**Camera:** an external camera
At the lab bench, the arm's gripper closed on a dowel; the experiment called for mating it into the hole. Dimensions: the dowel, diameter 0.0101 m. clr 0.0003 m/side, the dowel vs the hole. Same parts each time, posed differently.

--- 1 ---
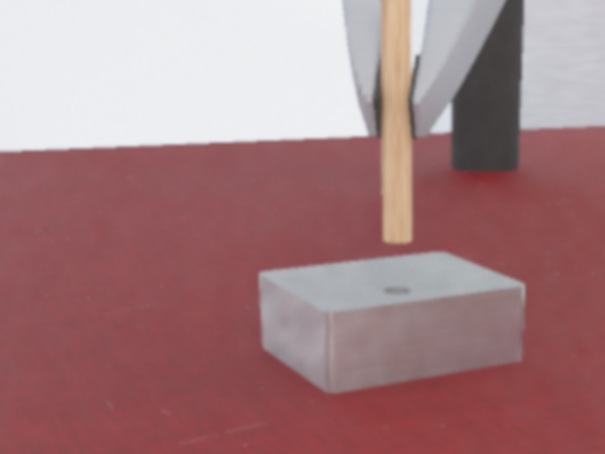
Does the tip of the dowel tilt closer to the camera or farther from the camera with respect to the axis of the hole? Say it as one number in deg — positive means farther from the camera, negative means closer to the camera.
0.0
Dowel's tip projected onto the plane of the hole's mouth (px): x=397, y=290

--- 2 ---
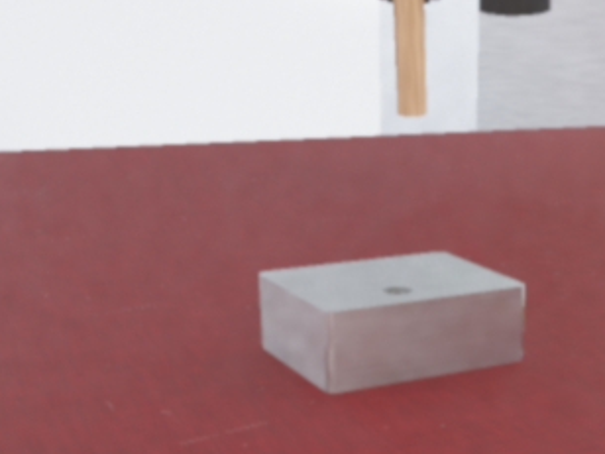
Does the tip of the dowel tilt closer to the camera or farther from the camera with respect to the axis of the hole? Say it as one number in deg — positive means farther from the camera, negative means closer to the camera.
8.4
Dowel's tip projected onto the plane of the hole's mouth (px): x=412, y=294

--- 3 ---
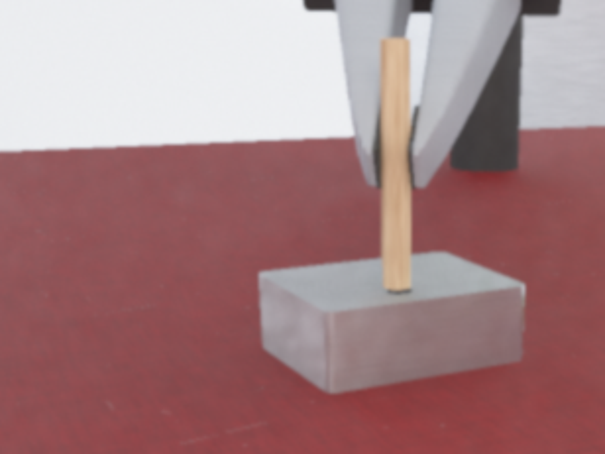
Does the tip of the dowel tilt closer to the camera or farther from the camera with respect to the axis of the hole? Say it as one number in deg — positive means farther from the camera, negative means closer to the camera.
-0.2
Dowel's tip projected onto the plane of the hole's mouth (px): x=396, y=290

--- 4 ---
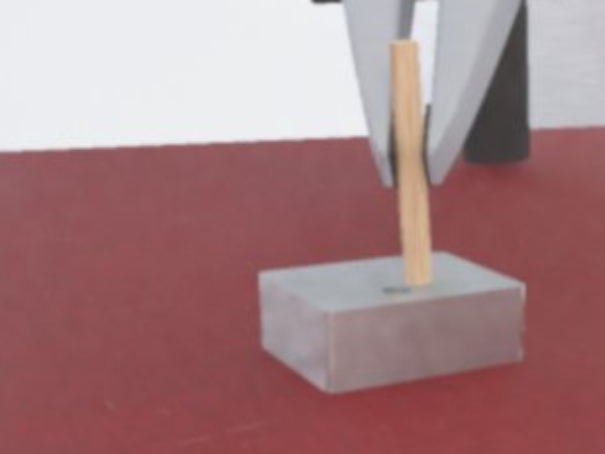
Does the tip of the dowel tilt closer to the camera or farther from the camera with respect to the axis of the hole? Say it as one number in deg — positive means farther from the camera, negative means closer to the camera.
2.8
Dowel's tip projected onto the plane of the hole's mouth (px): x=418, y=282

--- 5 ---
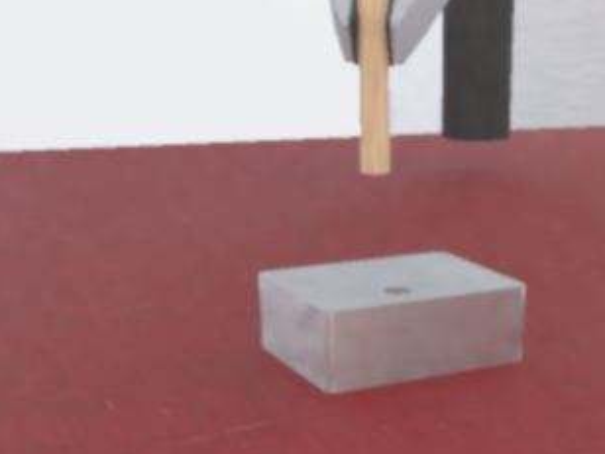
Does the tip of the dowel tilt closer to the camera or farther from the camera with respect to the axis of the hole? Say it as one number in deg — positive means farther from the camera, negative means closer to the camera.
0.0
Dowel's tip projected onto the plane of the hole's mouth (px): x=376, y=290

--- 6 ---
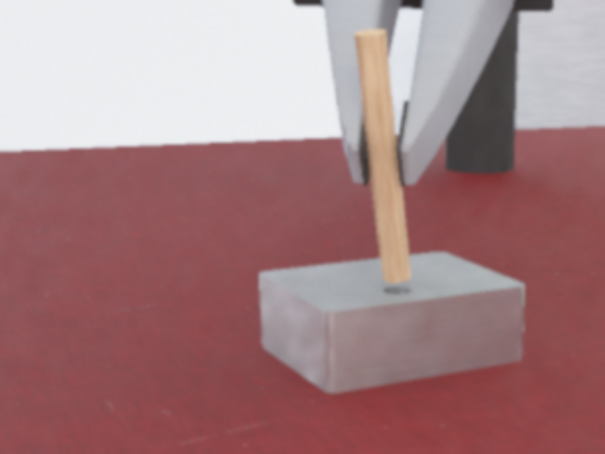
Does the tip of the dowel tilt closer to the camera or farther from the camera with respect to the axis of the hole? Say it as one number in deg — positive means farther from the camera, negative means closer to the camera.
8.3
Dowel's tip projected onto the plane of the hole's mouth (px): x=396, y=291

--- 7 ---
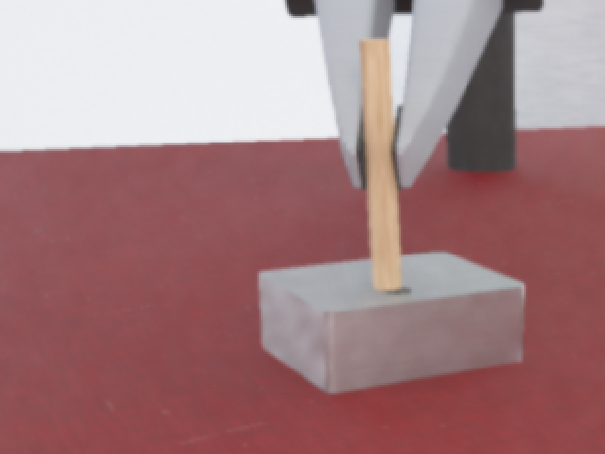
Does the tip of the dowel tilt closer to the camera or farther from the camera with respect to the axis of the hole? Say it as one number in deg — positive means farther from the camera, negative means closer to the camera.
-0.5
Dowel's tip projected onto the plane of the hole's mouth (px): x=387, y=290

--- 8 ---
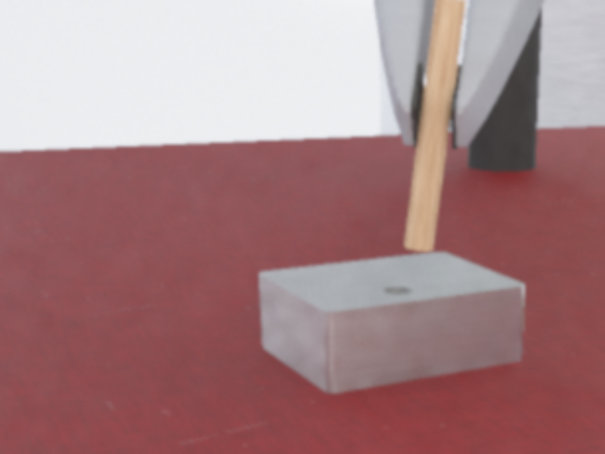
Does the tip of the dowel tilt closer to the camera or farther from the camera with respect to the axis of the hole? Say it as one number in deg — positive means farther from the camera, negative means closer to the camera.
-0.6
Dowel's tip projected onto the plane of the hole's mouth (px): x=418, y=289
